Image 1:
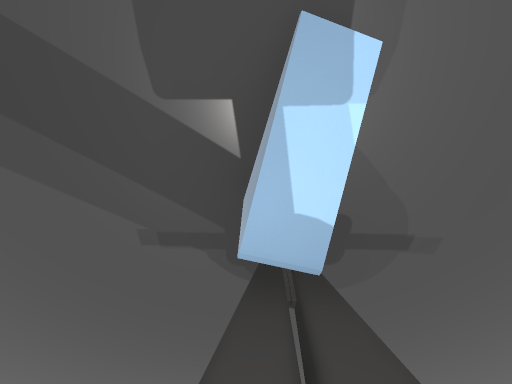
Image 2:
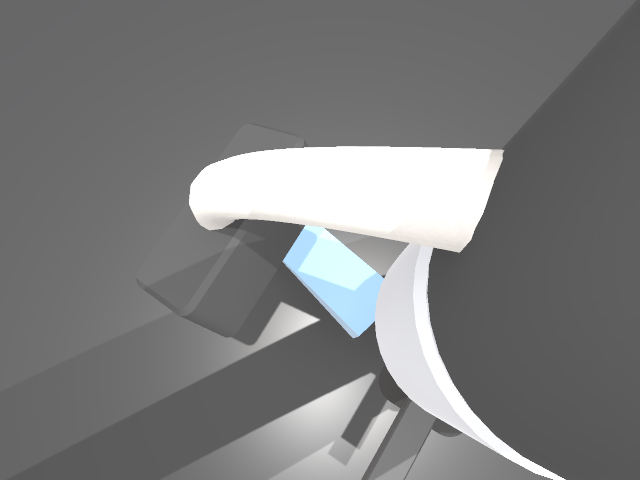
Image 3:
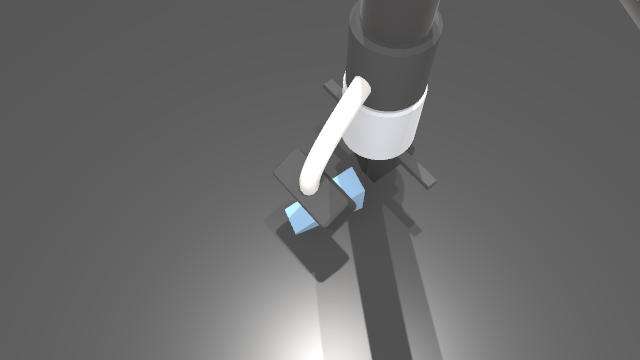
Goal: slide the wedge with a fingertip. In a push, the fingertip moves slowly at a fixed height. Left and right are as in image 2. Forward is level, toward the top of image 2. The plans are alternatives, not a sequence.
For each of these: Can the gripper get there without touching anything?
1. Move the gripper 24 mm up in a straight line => Yes
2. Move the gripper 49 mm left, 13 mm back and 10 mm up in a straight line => No
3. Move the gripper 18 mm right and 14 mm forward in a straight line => Yes
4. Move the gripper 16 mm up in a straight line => Yes
